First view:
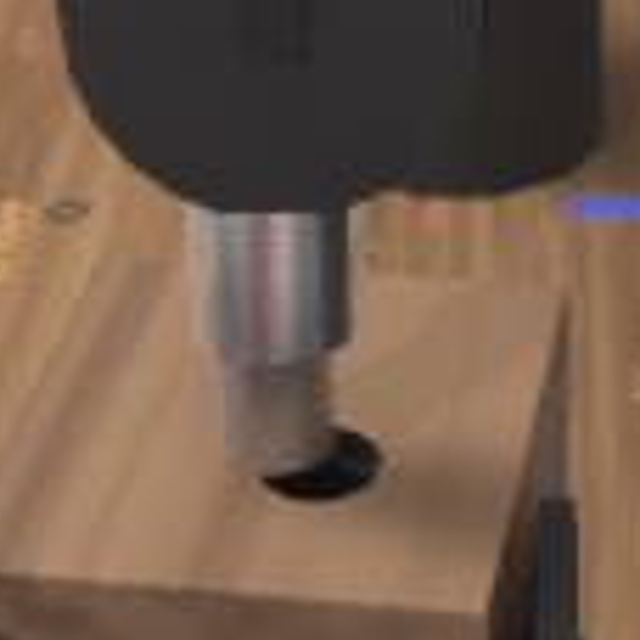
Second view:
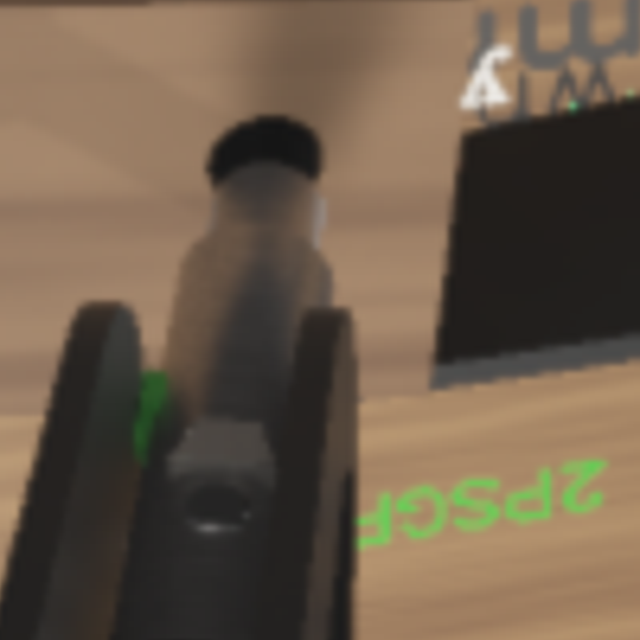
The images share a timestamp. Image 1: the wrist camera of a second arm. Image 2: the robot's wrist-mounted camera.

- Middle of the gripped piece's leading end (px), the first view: (278, 451)
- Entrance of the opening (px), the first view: (320, 463)
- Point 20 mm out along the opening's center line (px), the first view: (300, 155)
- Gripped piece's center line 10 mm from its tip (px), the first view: (270, 282)
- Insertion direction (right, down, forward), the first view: [0.01, 0.87, 0.49]
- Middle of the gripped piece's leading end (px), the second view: (268, 204)
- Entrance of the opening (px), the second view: (265, 163)
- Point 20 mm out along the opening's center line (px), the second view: (313, 398)
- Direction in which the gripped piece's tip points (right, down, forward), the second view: [0.03, -0.53, 0.85]
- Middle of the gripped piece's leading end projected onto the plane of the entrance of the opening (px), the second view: (267, 195)
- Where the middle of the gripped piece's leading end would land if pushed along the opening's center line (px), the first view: (278, 463)
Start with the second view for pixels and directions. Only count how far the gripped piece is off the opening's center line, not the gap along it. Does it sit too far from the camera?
Yes.
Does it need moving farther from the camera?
No.
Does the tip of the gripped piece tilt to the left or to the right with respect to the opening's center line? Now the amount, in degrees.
Right, 13°
